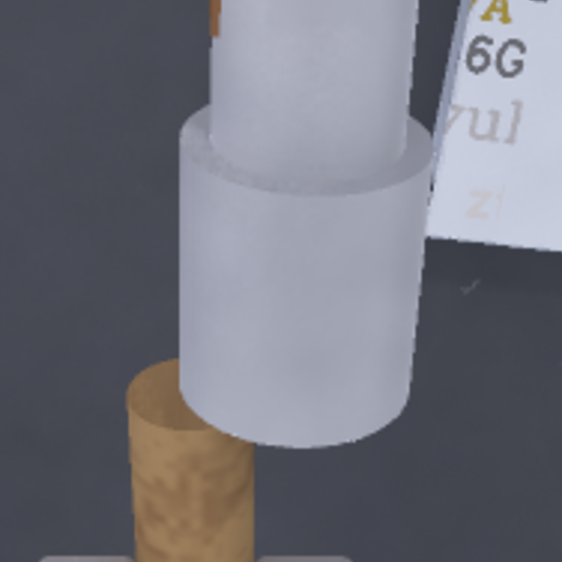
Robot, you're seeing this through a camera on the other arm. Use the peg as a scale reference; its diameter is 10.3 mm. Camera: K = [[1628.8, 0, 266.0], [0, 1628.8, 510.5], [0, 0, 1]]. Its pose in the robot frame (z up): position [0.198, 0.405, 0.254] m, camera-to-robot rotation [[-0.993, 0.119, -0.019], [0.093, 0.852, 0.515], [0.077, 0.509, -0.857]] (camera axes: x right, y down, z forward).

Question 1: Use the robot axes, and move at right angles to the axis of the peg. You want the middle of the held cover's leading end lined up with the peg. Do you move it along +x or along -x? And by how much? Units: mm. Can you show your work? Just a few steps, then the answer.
Move right ≈ -8.2 mm, along [-0.99, 0.10, 0.06]
Move to the far side ≈ 5.4 mm, along [-0.08, -0.14, -0.99]
x: -8.2 × -0.99 + 5.4 × -0.08 = 7.7 mm
=> +x, 7.7 mm
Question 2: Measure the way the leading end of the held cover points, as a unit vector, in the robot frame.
[0.12, 0.99, -0.11]
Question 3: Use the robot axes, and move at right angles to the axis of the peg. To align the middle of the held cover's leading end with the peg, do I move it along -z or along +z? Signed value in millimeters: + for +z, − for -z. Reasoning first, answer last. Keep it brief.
Move right ≈ -8.2 mm, along [-0.99, 0.10, 0.06]
Move to the far side ≈ 5.4 mm, along [-0.08, -0.14, -0.99]
z: -8.2 × 0.06 + 5.4 × -0.99 = -5.8 mm
=> -5.8
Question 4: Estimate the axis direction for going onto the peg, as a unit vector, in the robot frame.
[0.09, 0.99, -0.15]
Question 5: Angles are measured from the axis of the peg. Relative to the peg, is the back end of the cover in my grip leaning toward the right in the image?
Yes
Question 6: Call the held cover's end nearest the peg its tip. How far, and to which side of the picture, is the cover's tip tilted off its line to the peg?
2° to the left
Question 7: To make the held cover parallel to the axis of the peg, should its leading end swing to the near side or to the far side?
far side
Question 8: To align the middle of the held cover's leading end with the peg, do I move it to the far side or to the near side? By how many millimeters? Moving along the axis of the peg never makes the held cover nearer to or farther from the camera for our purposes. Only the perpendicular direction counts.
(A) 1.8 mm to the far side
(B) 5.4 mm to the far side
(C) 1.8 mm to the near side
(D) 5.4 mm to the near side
B
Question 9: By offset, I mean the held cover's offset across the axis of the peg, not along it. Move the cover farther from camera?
Yes
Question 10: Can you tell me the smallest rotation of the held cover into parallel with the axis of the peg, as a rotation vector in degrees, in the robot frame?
[-2, 0, 2]
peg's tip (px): (190, 393)
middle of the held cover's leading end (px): (293, 384)
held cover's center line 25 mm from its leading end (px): (311, 72)
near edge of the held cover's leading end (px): (297, 450)
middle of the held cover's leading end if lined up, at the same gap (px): (189, 346)
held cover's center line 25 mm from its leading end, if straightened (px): (300, 78)
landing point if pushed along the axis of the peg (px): (292, 432)
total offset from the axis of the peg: 9.8 mm
